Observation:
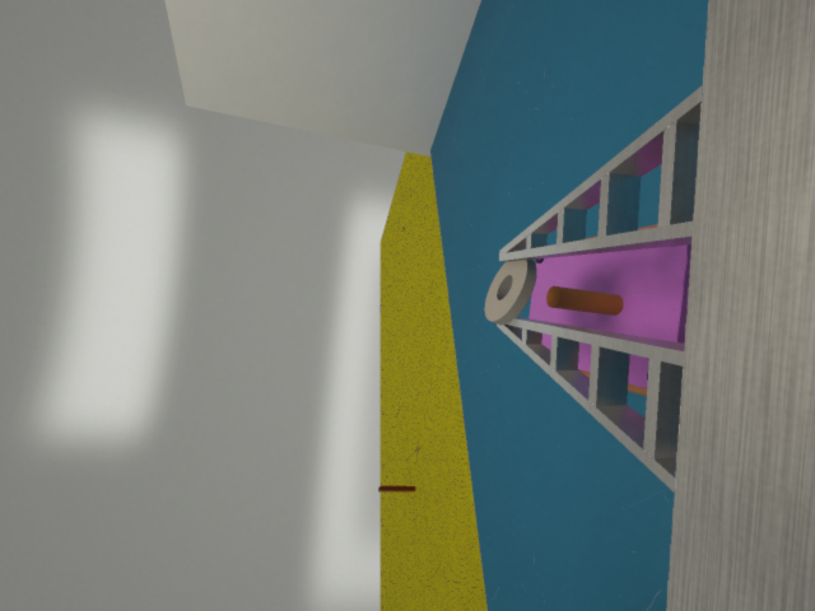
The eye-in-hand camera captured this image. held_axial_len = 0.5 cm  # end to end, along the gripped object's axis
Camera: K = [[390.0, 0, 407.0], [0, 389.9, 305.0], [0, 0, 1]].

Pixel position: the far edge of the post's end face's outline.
[546, 295]

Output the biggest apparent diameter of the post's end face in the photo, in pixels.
22 px

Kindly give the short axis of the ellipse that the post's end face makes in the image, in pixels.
13 px

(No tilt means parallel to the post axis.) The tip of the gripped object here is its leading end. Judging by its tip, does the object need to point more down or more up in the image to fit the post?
up

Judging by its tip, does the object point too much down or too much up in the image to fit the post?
down

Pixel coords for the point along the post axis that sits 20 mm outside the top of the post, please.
[508, 290]

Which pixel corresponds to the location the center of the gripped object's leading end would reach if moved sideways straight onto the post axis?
[517, 292]

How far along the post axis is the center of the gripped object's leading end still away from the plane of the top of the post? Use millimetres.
15.7 mm

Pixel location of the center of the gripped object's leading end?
[514, 292]

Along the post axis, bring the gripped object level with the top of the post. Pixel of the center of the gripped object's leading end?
[548, 296]

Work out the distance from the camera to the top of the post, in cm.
16.9 cm

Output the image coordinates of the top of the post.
[552, 296]
